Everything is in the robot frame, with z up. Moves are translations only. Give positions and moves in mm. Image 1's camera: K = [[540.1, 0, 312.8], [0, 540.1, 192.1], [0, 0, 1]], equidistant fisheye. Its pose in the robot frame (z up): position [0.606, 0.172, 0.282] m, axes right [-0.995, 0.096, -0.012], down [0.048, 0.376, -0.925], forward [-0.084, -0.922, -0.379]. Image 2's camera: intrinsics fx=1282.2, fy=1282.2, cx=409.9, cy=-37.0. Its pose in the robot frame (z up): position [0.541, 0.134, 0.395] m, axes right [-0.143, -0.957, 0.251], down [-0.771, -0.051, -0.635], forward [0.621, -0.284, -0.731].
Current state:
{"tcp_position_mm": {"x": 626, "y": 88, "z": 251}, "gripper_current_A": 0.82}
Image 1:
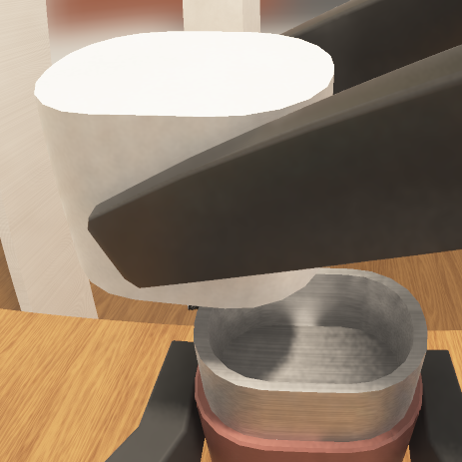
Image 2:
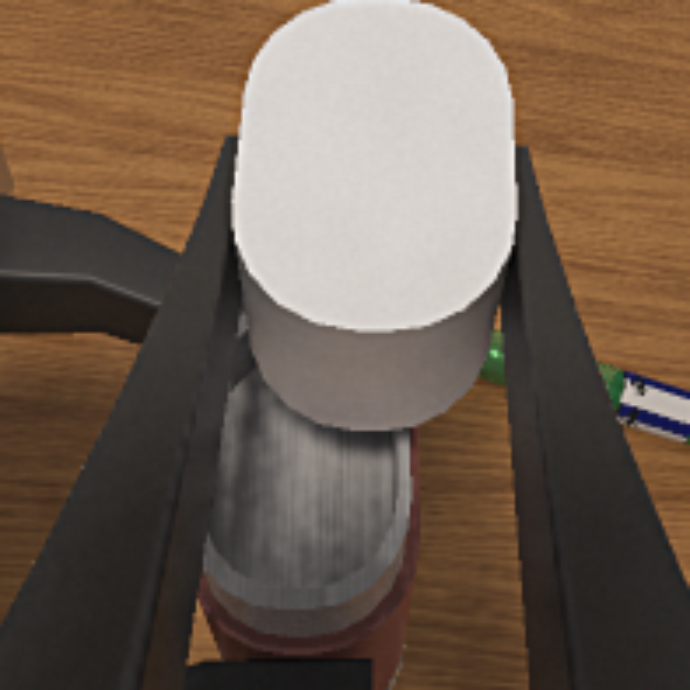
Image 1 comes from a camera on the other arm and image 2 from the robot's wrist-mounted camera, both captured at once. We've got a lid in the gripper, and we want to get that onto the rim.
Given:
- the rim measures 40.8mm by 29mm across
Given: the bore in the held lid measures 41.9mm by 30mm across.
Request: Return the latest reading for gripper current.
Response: 0.82 A
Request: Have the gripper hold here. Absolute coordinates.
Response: {"x": 626, "y": 88, "z": 251}
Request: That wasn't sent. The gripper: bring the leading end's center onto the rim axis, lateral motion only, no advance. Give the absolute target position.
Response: {"x": 607, "y": 99, "z": 248}
